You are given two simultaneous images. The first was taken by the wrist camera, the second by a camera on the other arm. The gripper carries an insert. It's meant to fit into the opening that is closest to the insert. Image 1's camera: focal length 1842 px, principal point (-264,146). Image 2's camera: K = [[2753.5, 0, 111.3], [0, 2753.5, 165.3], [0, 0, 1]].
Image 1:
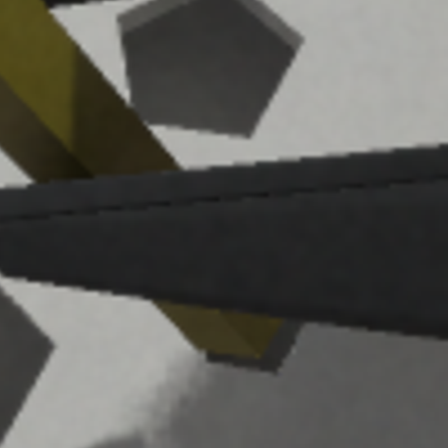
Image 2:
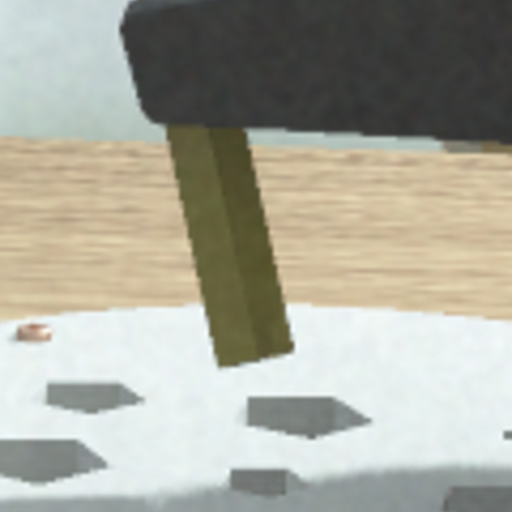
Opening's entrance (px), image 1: (248,319)
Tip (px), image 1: (239,312)
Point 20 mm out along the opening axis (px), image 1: (246,262)
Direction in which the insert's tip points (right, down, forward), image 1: [0.55, 0.46, 0.70]
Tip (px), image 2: (255,361)
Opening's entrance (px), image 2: (263,481)
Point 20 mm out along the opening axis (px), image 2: (270,286)
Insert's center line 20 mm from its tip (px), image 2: (211,162)
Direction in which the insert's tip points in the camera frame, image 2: [0.21, 0.97, -0.11]
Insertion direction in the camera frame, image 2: [-0.02, 0.98, 0.21]
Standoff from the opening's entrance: 12.8 mm
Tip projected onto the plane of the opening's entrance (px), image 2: (250,486)
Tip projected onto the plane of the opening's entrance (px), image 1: (241,345)
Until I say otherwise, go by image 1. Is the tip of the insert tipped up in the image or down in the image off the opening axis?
Down
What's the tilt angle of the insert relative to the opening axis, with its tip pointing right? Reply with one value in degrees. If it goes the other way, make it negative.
+18
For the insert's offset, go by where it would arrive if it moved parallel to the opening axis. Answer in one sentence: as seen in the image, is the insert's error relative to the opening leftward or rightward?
Its error is leftward.
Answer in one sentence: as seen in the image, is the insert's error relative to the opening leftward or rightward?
Its error is leftward.
